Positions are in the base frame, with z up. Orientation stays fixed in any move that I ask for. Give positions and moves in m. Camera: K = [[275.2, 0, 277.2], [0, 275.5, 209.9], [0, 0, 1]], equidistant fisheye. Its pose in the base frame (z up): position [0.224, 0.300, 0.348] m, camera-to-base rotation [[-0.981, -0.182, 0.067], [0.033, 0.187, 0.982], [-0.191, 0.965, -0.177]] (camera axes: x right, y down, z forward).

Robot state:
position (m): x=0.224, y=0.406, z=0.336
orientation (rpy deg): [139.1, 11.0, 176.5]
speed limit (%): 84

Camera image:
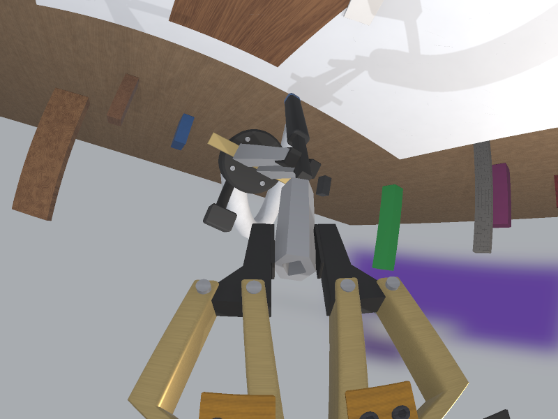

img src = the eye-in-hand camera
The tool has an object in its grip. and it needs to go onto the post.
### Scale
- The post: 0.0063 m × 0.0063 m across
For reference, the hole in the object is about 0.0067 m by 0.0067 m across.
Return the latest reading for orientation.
[139.1, 11.0, 176.5]
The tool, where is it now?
x=0.224, y=0.406, z=0.336
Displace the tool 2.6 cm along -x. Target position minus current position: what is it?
x=-0.026, y=0.000, z=0.000
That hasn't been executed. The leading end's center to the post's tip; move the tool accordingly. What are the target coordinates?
x=0.222, y=0.414, z=0.327
